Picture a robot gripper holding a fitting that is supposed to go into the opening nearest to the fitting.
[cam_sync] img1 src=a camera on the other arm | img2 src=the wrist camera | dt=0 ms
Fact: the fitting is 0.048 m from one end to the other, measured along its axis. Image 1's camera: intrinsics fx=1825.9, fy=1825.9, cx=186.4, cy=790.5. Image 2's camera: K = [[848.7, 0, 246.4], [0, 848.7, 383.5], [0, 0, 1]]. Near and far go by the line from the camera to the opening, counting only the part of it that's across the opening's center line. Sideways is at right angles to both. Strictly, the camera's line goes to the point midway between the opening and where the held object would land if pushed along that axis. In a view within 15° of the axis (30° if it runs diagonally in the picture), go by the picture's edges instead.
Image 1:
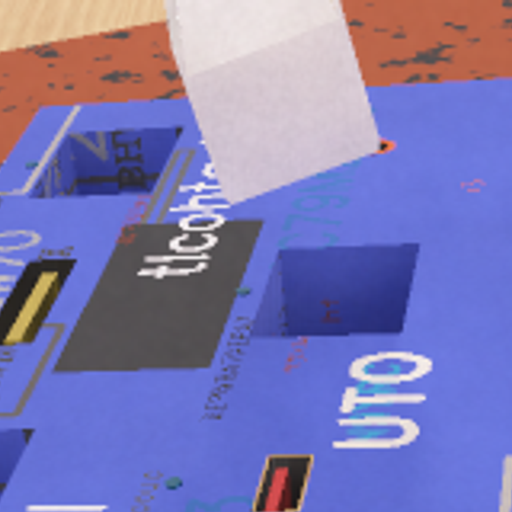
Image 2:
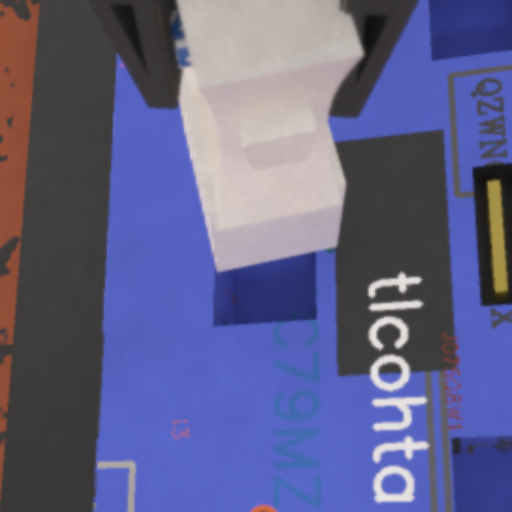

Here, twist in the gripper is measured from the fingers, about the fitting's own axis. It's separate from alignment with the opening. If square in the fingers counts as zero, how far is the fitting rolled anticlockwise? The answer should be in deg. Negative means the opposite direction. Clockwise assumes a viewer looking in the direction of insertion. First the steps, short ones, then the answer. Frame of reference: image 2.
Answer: Across its leading end, its midline runs from (203, 202) to (312, 179)
Square in the fingers, that would run from (202, 188) to (314, 193)
So it's rolled about 17° anticlockwise
So: 17
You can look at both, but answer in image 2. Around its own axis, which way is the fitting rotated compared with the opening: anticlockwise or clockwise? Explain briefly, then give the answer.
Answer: Across its leading end, its midline runs from (203, 202) to (312, 179)
Matched to the opening, that would run from (202, 191) to (314, 190)
So it's rolled about 14° anticlockwise
So: anticlockwise
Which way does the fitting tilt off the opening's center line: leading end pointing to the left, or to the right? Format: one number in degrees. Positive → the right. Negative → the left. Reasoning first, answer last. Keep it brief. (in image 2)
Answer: Leading end at (258, 190)
30 mm back along its center line: (254, 70)
If it were straight, that would be at (207, 89)
The difference has a component of 50.0 px to the right
At about 7.58 px/mm, that's 50.0 / 7.58 = 6.6 mm
Its rear end leans asin(6.6 / 30) = 13° that way, so its leading end points to the left
So: -13
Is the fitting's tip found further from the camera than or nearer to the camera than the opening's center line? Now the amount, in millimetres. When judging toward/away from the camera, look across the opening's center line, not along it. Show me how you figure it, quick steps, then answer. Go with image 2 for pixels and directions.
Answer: Image 2: leading end at (258, 190), opening at (264, 254)
Image 1: leading end at (293, 137), opening at (337, 289)
Let g be the gap along the axis, d the offset away from image 2's camera, and s the offset to the right in image 2
s ≈ 4.3 mm
In image 2 it looks 9.5 mm out along the axis: 0.44 g + 0.9 d - 0.03 s = 9.5
In image 1 it looks 18.9 mm out along the axis: 0.91 g - 0.39 d - 0.12 s = 18.9
Solving: g = 21.4 mm, d = 0.2 mm
So: 0.2 mm further
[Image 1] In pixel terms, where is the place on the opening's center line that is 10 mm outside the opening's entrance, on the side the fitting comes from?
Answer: (331, 216)
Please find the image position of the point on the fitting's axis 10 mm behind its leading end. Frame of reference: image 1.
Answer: (269, 62)
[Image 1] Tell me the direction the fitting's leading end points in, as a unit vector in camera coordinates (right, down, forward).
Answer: [0.33, 0.71, 0.62]
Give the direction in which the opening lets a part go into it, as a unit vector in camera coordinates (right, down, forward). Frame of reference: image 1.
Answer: [0.12, 0.77, 0.63]
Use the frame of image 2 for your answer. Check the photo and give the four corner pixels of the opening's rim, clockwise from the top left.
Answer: (215, 193), (314, 182), (316, 319), (213, 326)
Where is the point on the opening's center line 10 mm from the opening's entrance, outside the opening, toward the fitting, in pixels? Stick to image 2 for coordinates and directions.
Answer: (252, 232)
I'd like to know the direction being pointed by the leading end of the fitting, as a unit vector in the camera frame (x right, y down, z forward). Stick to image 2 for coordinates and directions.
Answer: [0.03, 0.32, 0.95]
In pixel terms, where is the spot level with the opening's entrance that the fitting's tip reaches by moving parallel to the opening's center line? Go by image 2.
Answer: (283, 241)
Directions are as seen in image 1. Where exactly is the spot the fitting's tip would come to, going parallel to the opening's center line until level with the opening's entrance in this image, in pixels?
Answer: (306, 297)
